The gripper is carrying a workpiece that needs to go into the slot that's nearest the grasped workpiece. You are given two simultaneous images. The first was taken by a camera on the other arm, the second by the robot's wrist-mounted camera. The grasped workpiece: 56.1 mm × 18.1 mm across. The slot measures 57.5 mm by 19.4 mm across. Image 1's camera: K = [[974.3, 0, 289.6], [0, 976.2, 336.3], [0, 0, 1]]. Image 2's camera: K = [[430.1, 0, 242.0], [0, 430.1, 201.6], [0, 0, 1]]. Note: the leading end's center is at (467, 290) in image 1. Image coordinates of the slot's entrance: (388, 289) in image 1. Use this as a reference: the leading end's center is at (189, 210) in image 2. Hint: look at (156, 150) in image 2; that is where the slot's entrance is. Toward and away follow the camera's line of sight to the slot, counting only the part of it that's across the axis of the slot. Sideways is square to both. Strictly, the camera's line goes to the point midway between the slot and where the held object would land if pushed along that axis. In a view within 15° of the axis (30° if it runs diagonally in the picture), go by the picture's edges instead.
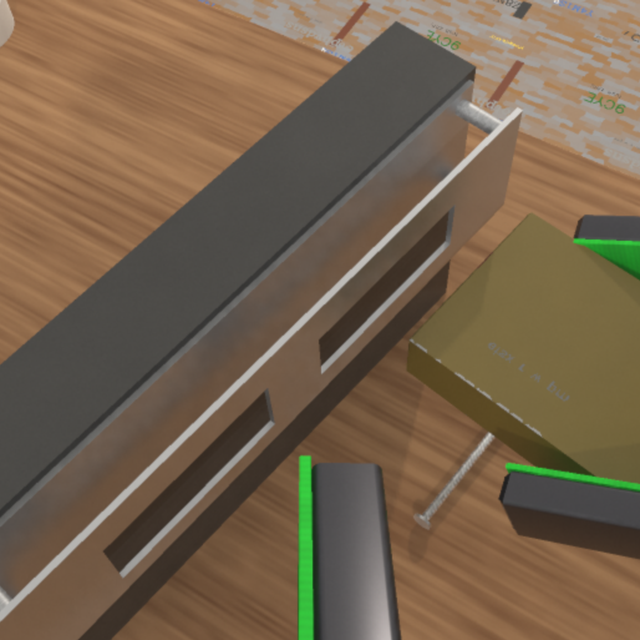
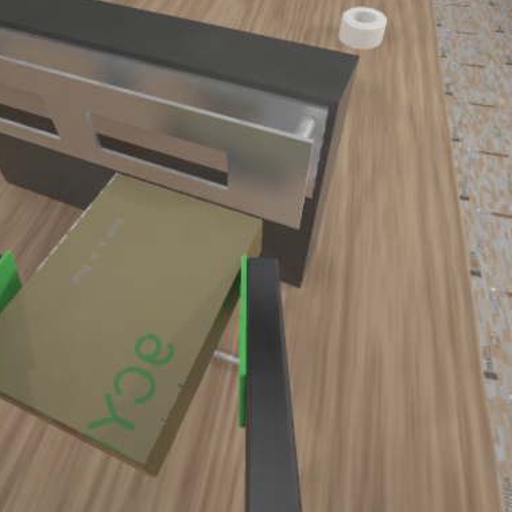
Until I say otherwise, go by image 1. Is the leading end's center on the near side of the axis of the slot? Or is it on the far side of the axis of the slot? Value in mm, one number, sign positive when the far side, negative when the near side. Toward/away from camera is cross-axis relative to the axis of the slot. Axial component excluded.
18.3
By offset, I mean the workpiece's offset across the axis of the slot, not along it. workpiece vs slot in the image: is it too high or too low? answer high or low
high
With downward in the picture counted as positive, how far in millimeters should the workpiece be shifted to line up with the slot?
+12.5 mm
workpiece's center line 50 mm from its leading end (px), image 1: (615, 391)
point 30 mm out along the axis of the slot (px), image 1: (474, 350)
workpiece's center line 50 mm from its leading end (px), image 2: (111, 335)
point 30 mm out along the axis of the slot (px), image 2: (110, 208)
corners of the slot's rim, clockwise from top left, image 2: (85, 111), (226, 152), (228, 190), (98, 149)
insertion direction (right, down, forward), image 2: [0.39, -0.71, 0.59]
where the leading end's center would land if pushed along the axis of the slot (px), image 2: (206, 184)
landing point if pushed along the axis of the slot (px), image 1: (430, 264)
